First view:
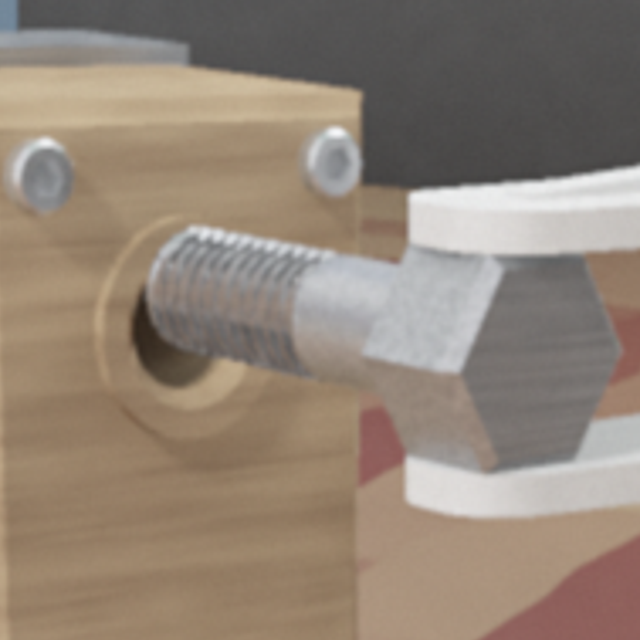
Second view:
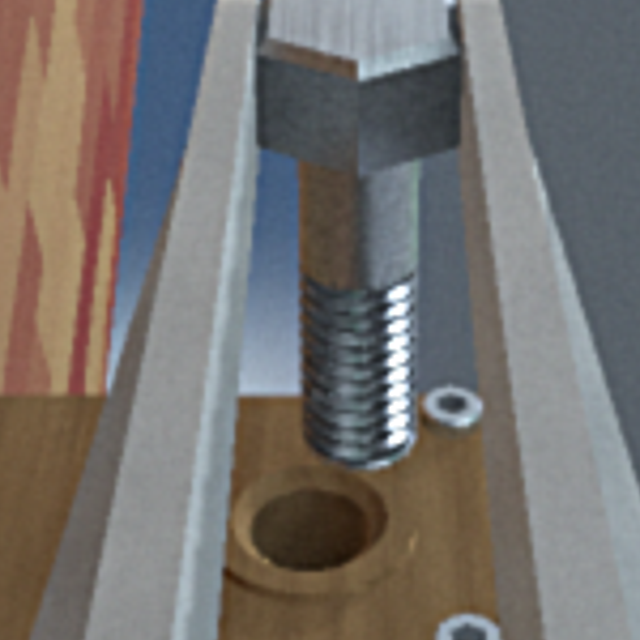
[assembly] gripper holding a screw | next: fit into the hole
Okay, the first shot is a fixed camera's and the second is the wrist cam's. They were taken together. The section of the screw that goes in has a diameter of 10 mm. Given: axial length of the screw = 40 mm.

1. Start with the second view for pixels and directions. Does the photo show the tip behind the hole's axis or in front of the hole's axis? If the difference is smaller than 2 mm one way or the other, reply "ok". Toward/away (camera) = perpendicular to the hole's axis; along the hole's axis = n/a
Behind
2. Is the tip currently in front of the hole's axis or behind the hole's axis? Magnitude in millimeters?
3.8 mm behind
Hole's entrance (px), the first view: (194, 328)
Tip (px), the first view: (194, 289)
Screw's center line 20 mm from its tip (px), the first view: (358, 323)
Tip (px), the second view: (358, 437)
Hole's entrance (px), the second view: (310, 516)
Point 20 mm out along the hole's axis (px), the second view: (307, 319)
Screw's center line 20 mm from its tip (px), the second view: (358, 237)
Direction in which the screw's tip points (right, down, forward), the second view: [0.00, 0.91, 0.41]
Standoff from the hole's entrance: 5.2 mm
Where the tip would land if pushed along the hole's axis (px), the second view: (358, 485)
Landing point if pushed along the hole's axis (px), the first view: (154, 281)
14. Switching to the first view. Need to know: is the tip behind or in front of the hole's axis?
In front
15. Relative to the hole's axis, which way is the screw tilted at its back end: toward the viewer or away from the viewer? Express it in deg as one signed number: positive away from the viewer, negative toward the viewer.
0
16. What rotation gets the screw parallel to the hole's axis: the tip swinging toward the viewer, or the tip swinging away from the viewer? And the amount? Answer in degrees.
0°
